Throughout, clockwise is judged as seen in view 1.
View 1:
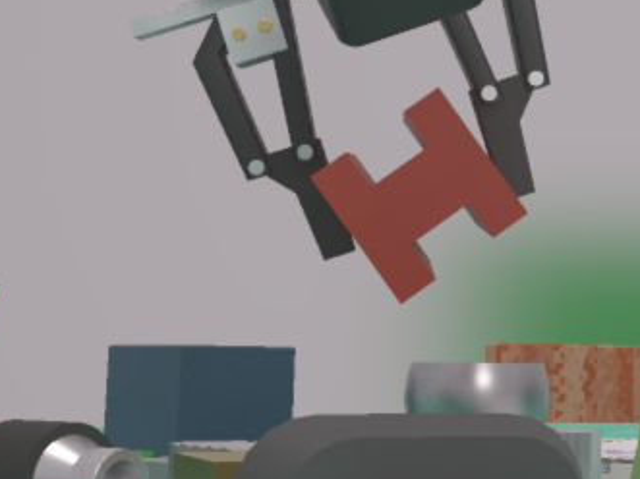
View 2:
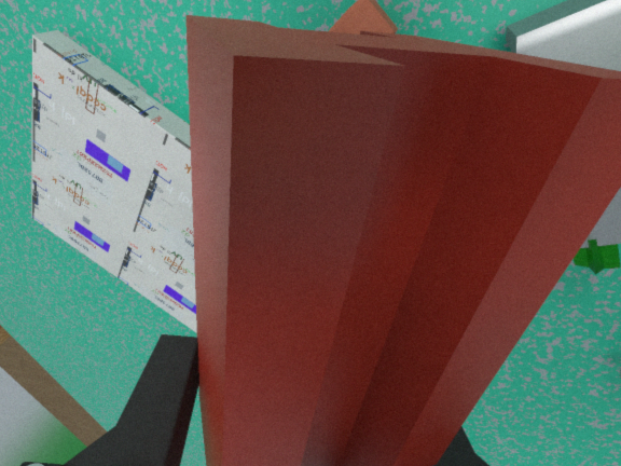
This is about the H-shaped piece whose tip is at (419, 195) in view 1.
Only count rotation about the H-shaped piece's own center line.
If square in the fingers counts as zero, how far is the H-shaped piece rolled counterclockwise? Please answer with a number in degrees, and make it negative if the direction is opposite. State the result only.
+18
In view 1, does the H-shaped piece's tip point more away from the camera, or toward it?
Toward
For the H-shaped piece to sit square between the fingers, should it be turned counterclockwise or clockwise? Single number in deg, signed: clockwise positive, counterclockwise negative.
+18
